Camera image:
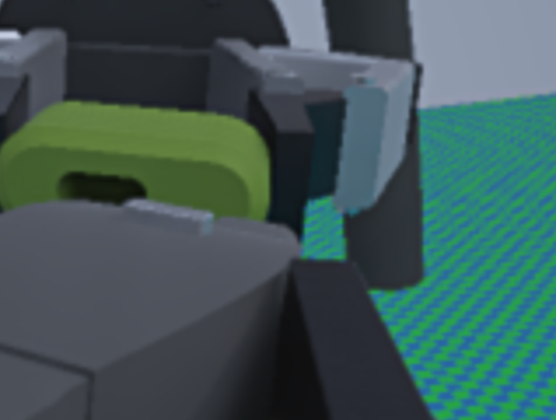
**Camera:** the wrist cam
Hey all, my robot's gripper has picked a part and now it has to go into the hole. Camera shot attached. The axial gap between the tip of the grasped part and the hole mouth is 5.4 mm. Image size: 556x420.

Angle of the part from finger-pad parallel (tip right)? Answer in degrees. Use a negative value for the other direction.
+26

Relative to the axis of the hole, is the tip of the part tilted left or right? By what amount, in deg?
right, 18 degrees

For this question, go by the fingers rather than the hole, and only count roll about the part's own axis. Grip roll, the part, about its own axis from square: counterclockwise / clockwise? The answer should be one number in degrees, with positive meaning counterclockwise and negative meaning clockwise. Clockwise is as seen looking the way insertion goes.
-2

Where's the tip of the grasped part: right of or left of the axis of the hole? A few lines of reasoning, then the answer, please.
Tip at (261, 232), hole at (101, 193)
Gap along the axis ≈ 5.4 mm
Pushed straight in, it lands at (262, 220)
Its miss has a component of 161.2 px right
Scale that way ≈ 7.12 px/mm
Offset = 161.2 / 7.12 = 22.6 mm
Answer: right

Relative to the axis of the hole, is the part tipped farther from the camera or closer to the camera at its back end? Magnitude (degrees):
closer, 1 degree

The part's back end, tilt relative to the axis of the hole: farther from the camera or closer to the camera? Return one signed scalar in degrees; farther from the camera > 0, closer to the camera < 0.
-1

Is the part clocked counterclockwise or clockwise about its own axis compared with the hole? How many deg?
0 degrees

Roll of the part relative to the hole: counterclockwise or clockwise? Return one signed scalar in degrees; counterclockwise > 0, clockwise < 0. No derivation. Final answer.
0
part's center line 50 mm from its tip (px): (88, 343)
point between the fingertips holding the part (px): (99, 332)
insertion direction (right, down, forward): [0.19, -0.25, 0.95]
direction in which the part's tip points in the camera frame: [0.47, -0.13, 0.87]
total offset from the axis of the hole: 22.9 mm
